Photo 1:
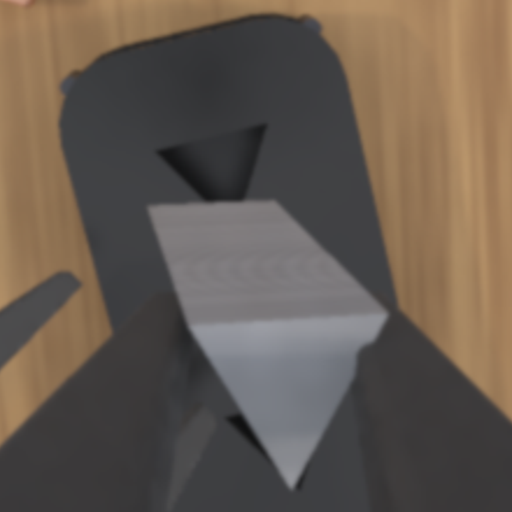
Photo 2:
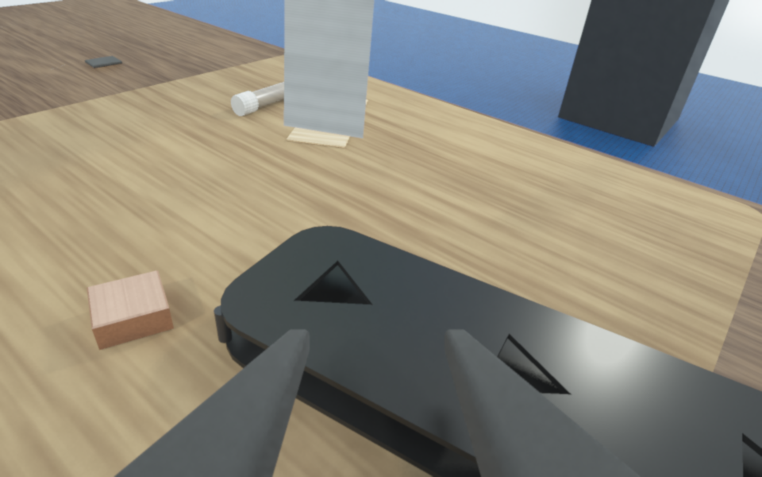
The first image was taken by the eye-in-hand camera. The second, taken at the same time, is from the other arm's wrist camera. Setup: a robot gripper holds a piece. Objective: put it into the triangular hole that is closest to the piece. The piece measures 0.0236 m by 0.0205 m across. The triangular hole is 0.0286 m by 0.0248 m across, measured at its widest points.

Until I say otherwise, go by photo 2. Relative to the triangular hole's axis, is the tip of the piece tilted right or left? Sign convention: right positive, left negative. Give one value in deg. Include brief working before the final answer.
Tip at (330, 125)
30 mm back along its center line: (335, 16)
If it were straight, that would be at (331, 18)
The difference has a component of 4.0 px right
At about 3.78 px/mm, that's 4.0 / 3.78 = 1.1 mm
Its rear end leans asin(1.1 / 30) = 2° that way, so its tip points left
Final answer: -2
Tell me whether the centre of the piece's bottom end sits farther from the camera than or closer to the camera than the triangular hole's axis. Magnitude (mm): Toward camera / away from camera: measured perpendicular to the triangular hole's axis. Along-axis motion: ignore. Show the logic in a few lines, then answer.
Photo 2: tip at (330, 125), triangular hole at (334, 287)
Photo 1: tip at (211, 239), triangular hole at (219, 169)
Let g be the gap along the axis, d the offset away from photo 2's camera, and s the offset to the right in photo 2
s ≈ -2.5 mm
In photo 2 it looks 47.6 mm out along the axis: 0.75 g + 0.66 d + 0.01 s = 47.6
In photo 1 it looks 12.9 mm out along the axis: 0.22 g - 0.66 d + 0.72 s = 12.9
Solving: g = 64.3 mm, d = -0.9 mm
Final answer: 0.9 mm closer
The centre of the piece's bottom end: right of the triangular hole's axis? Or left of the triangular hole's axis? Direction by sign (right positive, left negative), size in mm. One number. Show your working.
Tip at (330, 125), triangular hole at (334, 287)
Gap along the axis ≈ 64.2 mm
Pushed straight in, it lands at (327, 289)
Its miss has a component of 6.9 px left
Scale that way ≈ 2.71 px/mm
Offset = 6.9 / 2.71 = 2.5 mm
Final answer: -2.5
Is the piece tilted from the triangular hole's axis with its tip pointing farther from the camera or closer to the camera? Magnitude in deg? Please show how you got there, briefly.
Tip at (330, 125)
30 mm back along its center line: (335, 16)
If it were straight, that would be at (331, 18)
The difference has a component of 3.2 px farther from the camera
At about 0.87 px/mm, that's 3.2 / 0.87 = 3.7 mm
Its rear end leans asin(3.7 / 30) = 7° that way, so its tip points closer to the camera
Final answer: 7 degrees closer
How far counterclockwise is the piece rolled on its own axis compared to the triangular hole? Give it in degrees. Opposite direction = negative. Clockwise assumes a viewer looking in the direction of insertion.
-13
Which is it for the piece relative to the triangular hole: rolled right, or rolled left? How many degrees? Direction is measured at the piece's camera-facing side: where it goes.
13 degrees left
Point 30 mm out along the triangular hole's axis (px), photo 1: (221, 199)
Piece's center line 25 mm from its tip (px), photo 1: (230, 272)
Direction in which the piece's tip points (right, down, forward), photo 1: [-0.17, -0.08, 0.98]
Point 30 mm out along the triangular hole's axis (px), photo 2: (336, 220)
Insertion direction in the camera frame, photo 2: [-0.07, 0.81, 0.58]
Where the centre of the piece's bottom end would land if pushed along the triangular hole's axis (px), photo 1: (208, 165)
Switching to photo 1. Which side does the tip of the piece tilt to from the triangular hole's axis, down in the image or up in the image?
Down
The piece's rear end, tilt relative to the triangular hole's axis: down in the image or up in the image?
Up
